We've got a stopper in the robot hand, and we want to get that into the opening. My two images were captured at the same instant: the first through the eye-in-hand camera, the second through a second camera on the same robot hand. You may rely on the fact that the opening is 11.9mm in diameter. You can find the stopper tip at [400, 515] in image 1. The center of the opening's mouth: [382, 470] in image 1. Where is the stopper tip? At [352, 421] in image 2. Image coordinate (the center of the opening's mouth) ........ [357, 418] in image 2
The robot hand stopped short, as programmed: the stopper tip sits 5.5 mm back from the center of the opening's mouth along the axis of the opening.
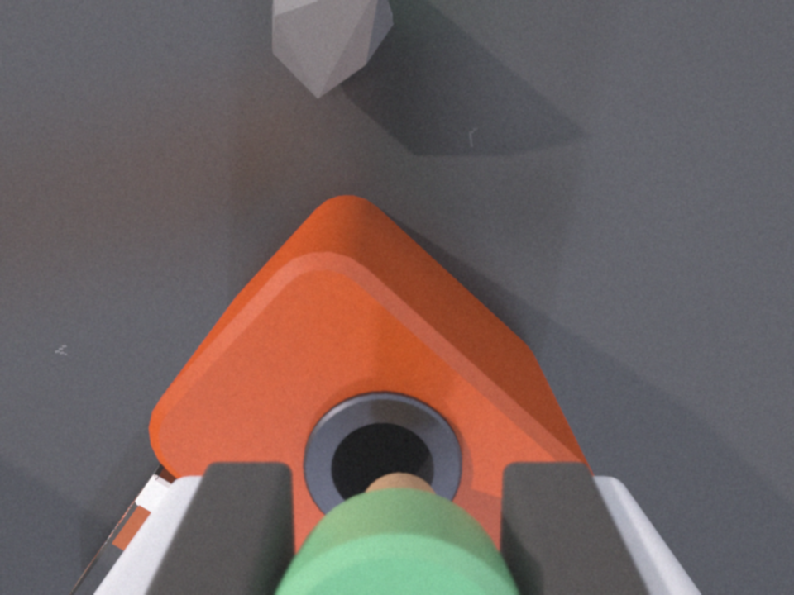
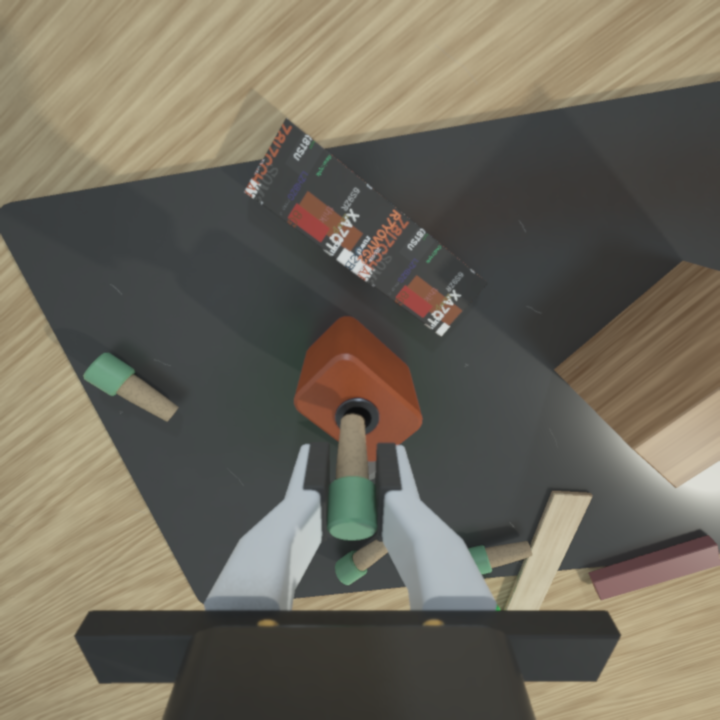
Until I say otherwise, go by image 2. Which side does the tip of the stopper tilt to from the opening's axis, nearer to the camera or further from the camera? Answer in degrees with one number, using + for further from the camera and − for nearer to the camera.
-19
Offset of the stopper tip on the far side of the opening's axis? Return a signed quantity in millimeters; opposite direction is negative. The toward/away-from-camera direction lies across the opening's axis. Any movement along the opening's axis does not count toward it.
-2.4
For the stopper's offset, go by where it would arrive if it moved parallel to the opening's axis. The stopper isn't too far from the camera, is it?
No, it isn't.
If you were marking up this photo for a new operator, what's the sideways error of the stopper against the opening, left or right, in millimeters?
Left, 2.0 mm
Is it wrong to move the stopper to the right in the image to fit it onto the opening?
No
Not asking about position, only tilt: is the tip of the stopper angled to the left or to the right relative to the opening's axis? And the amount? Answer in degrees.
0°
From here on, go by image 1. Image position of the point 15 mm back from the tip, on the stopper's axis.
[399, 552]
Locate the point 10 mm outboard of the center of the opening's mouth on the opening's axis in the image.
[380, 518]
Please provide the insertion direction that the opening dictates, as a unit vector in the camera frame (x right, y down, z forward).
[0.00, -0.27, 0.96]
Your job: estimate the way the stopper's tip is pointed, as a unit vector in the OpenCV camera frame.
[0.01, 0.07, 1.00]
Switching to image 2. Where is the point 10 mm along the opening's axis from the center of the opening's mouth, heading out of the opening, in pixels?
[357, 433]
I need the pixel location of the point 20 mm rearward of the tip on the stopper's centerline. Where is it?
[352, 467]
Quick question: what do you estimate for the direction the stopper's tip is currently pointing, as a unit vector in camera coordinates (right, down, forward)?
[-0.01, -0.72, 0.69]
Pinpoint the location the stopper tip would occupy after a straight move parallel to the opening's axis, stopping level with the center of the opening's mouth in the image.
[352, 413]
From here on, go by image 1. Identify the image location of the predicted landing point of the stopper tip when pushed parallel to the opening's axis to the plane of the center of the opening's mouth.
[399, 488]
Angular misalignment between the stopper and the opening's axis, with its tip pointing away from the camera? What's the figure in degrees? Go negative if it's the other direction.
19
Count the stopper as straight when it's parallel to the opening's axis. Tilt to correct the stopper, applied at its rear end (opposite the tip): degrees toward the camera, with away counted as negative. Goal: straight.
-19°
